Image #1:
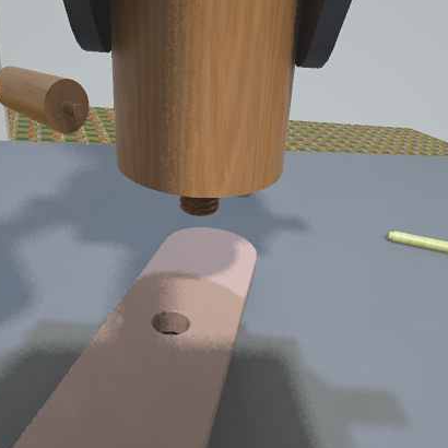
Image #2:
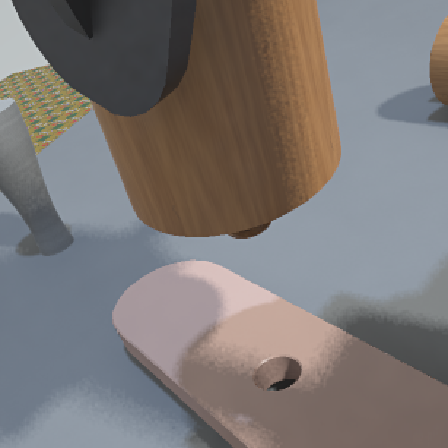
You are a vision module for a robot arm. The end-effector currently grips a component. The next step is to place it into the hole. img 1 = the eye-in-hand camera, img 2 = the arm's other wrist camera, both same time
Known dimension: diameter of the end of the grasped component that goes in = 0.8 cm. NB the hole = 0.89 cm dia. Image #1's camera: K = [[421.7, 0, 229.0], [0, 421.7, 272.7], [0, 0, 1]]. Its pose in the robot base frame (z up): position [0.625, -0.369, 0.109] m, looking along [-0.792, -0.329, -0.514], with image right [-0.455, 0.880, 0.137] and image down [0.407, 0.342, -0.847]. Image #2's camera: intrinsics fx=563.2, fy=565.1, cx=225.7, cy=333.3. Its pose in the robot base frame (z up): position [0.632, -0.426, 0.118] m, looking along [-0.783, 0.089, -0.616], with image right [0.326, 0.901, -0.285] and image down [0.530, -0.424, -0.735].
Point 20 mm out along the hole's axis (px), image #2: (249, 288)
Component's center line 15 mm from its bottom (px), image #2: (223, 137)
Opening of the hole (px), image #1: (171, 321)
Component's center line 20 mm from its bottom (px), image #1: (203, 105)
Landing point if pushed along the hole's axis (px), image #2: (289, 359)
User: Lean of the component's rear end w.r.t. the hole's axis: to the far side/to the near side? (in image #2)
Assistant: Near side
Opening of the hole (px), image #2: (277, 372)
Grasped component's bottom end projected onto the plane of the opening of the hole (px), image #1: (186, 323)
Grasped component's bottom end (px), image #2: (248, 224)
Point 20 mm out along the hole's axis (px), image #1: (177, 248)
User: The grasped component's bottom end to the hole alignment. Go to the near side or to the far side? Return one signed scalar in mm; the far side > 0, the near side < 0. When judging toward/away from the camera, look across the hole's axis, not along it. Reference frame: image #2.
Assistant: -2.3
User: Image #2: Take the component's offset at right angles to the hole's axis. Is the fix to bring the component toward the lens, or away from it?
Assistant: Toward the lens, 2.3 mm.
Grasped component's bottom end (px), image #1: (199, 207)
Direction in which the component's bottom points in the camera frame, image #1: [-0.08, 0.80, 0.60]
